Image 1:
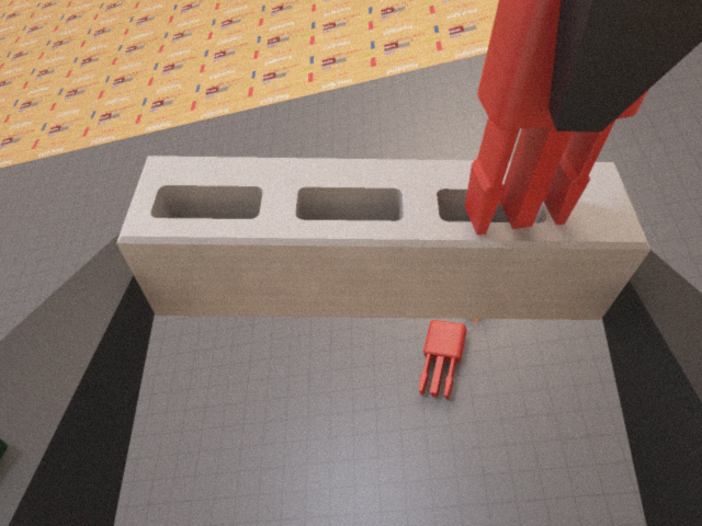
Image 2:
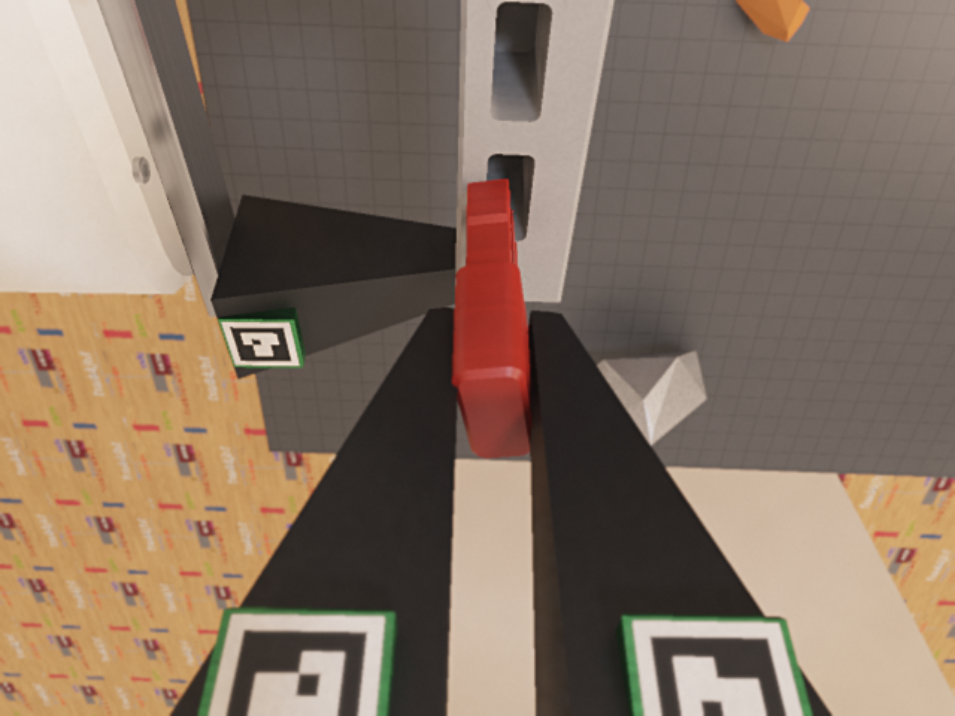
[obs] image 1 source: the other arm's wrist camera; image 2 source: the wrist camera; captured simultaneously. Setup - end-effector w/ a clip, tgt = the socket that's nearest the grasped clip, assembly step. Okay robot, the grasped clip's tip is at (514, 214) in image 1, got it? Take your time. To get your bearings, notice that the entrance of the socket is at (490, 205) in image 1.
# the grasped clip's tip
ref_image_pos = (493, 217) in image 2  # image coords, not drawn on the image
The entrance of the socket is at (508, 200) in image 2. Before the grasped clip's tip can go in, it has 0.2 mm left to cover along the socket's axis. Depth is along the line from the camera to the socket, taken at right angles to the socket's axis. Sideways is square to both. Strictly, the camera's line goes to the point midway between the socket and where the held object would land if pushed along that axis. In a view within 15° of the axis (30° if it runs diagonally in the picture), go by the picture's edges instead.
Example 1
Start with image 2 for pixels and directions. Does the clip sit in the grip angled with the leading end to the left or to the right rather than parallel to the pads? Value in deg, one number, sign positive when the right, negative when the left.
0
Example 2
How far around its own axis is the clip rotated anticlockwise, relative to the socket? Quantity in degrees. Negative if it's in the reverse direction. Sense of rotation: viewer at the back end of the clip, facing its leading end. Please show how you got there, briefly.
Across its leading end, its midline runs from (473, 219) to (512, 215)
Matched to the socket, that would run from (473, 216) to (513, 217)
So it's rolled about 10° anticlockwise
Final answer: 10
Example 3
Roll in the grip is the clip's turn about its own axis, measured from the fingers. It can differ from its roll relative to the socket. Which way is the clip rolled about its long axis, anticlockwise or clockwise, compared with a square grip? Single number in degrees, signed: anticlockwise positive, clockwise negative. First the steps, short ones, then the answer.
Across its leading end, its midline runs from (473, 219) to (512, 215)
Square in the fingers, that would run from (473, 216) to (513, 217)
So it's rolled about 10° anticlockwise
Final answer: 10
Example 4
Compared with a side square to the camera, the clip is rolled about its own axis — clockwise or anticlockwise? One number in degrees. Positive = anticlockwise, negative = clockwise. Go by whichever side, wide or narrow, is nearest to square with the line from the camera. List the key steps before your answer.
Across its leading end, its midline runs from (473, 219) to (512, 215)
Square to the camera, that would run from (473, 217) to (513, 216)
So it's rolled about 7° anticlockwise
Final answer: 7
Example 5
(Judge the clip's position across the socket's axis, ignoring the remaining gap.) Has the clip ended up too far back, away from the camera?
Yes
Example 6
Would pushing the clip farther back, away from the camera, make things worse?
Yes
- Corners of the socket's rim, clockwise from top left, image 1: (435, 188), (539, 189), (548, 223), (439, 221)
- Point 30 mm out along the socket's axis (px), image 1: (532, 67)
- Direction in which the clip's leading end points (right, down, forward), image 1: [-0.03, 0.61, 0.79]
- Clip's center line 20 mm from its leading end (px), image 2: (494, 289)
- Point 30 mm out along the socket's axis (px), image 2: (511, 312)
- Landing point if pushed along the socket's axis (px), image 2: (493, 216)
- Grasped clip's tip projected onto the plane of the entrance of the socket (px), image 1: (514, 215)
